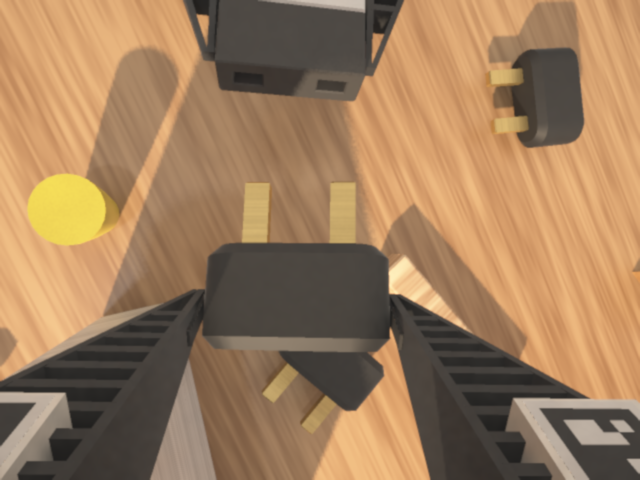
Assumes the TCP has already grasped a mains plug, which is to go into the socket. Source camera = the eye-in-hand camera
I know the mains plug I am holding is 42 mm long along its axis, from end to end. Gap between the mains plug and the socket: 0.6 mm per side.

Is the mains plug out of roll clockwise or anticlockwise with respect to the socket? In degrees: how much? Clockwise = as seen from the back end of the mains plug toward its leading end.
11 degrees anticlockwise

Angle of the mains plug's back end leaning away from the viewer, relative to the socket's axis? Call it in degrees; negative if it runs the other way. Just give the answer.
0

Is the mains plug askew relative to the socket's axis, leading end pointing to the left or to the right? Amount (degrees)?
0 degrees

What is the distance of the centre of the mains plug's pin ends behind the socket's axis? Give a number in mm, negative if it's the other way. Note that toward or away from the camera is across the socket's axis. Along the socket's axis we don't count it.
+4.3

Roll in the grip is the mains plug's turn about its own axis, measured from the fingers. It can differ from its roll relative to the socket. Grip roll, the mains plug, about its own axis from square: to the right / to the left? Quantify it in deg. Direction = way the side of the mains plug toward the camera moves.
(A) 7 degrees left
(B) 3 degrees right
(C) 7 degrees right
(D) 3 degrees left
A

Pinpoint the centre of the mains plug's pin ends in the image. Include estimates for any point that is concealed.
x=300, y=183

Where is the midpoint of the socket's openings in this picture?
x=290, y=83

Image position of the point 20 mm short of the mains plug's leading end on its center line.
x=298, y=259

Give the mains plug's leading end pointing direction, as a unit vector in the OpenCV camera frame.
[0.02, -0.98, 0.21]

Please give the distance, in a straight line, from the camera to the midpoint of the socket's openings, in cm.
12.3 cm

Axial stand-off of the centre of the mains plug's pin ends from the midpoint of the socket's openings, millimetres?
26.2 mm

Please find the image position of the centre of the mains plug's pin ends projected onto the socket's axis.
x=286, y=177

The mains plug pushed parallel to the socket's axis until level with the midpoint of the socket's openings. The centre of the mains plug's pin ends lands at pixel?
x=303, y=92

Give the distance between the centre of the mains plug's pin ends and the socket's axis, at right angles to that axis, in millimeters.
5.6

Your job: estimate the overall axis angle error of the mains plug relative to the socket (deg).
0
